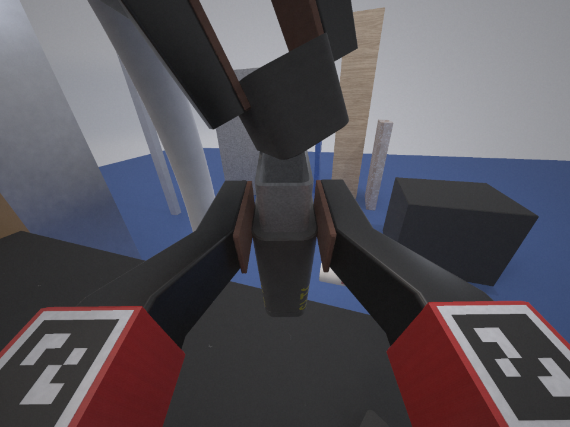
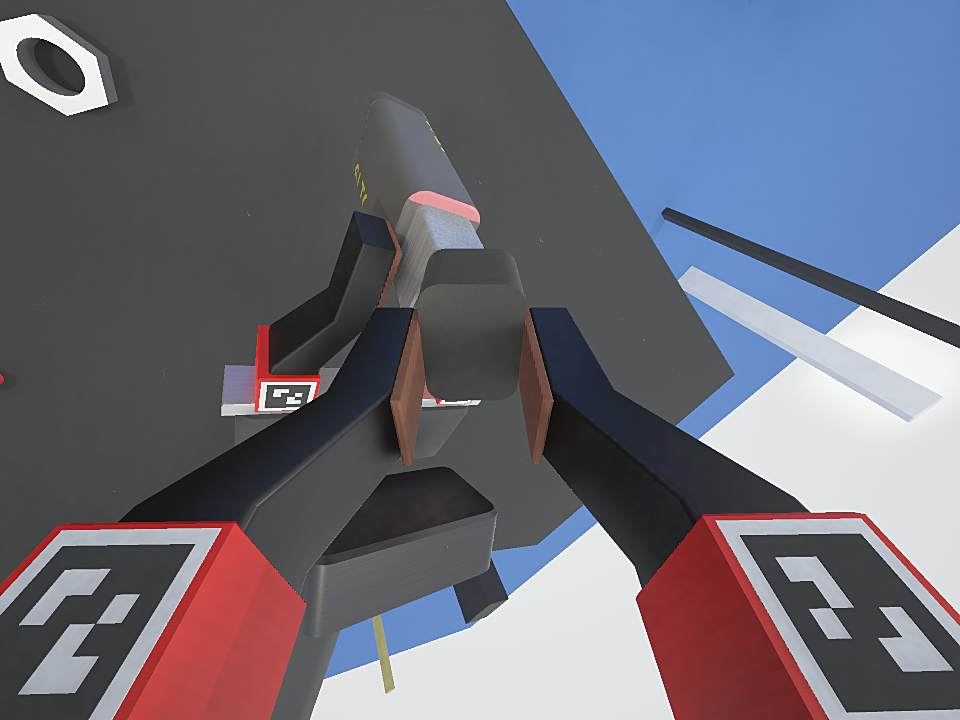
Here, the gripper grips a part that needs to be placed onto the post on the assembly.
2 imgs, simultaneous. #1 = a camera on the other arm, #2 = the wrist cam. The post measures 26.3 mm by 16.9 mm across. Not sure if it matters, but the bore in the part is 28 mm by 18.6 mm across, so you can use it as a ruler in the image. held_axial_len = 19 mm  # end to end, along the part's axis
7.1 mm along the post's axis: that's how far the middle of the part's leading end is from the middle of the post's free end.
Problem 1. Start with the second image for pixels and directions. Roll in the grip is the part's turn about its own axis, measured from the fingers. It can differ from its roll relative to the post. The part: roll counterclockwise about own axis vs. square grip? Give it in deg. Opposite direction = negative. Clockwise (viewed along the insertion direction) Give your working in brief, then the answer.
Across its leading end, its midline runs from [430, 306] to [512, 306]
Square in the fingers, that would run from [430, 306] to [512, 306]
So it's rolled about 0°
Final answer: 0

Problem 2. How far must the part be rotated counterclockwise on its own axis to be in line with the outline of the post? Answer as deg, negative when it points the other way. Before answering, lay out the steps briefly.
Across its leading end, its midline runs from [430, 306] to [512, 306]
Matched to the post, that would run from [433, 290] to [507, 322]
So it's rolled about 26° counterclockwise
Final answer: -26

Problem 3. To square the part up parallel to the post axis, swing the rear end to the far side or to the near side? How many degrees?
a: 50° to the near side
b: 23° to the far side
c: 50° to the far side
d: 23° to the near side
b

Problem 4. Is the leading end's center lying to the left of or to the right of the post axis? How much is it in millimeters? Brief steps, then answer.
Leading end at [471, 306], post at [446, 293]
Gap along the axis ≈ 7.1 mm
Pushed straight on, it lands at [463, 288]
Its miss has a component of 17.8 px right
Scale that way ≈ 3.65 px/mm
Offset = 17.8 / 3.65 = 4.9 mm
Final answer: 4.9 mm right

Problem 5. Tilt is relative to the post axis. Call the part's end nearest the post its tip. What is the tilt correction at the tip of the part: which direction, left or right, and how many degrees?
Left, 12°

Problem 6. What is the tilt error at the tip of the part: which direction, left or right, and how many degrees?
Right, 12°
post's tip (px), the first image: [283, 162]
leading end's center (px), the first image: [296, 137]
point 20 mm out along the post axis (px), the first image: [282, 92]
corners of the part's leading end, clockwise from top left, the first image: [254, 149], [302, 121], [357, 119], [286, 163]
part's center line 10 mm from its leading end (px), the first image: [282, 104]
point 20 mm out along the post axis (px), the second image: [469, 350]
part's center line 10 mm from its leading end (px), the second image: [471, 327]
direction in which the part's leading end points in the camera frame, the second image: [-0.02, -0.62, 0.79]
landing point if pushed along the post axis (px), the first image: [295, 158]
